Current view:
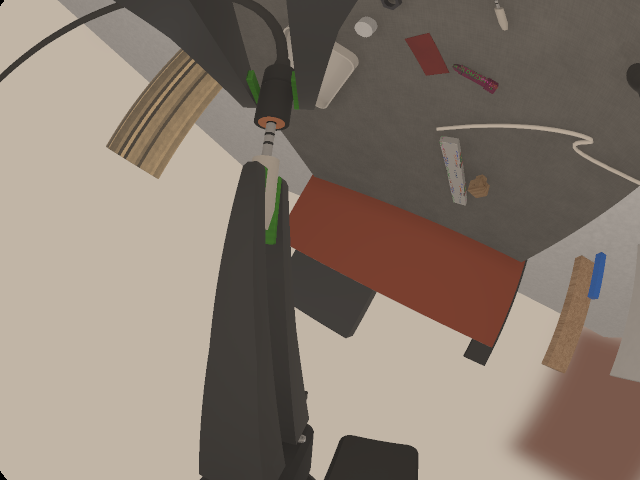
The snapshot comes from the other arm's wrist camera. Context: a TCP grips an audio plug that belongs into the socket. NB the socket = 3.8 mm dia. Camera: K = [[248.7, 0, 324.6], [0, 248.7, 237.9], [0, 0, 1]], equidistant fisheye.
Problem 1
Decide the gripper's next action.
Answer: It's lined up and straight, so guide it straight in.

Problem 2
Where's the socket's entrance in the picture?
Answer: (271, 123)

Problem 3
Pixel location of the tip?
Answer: (271, 123)

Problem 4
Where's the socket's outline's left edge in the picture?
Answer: (266, 122)

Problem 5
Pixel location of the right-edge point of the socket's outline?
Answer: (276, 123)

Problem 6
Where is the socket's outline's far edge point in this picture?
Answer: (271, 125)

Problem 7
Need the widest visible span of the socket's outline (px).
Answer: 11

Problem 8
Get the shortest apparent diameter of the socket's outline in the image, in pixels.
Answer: 5

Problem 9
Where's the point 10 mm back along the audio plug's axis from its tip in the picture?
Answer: (267, 149)

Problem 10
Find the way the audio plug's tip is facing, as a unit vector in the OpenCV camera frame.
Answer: [0.07, -1.00, 0.02]

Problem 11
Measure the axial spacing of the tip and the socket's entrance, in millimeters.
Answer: 0.2

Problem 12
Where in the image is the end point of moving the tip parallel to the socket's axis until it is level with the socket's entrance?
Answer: (271, 123)
